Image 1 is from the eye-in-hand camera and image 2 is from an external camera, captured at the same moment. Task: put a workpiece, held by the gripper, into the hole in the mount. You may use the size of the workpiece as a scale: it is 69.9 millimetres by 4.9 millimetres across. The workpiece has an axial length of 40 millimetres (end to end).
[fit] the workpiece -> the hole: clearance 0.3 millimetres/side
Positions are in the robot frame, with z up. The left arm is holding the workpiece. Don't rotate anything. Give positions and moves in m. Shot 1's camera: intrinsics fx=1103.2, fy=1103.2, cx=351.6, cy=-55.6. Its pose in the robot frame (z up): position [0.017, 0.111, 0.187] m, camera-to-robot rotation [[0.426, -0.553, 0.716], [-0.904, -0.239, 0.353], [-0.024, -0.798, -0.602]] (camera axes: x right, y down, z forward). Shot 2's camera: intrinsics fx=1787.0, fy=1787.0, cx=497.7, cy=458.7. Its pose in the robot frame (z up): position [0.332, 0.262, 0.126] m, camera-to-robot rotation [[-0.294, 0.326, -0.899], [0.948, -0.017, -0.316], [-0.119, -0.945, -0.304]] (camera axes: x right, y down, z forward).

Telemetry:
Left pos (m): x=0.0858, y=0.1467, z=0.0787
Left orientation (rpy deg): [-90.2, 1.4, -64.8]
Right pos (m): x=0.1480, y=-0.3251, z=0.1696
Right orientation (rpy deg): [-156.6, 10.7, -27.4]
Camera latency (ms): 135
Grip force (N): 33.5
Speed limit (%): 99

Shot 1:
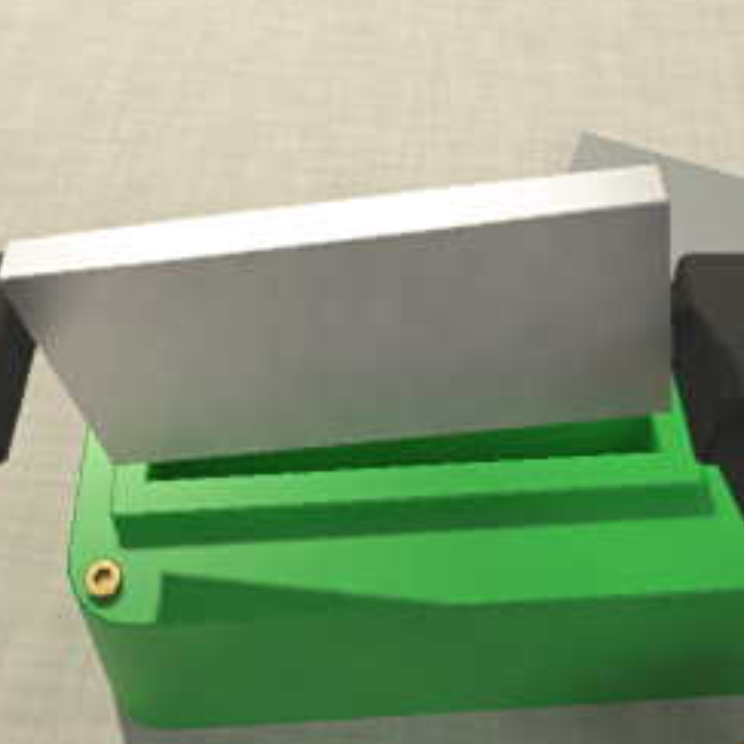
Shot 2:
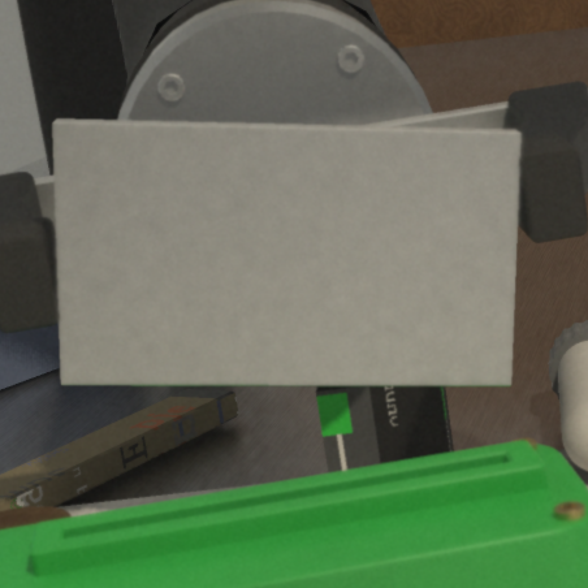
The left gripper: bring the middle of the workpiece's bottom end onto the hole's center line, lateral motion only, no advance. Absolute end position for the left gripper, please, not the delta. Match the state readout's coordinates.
x=0.0922, y=0.1467, z=0.0787
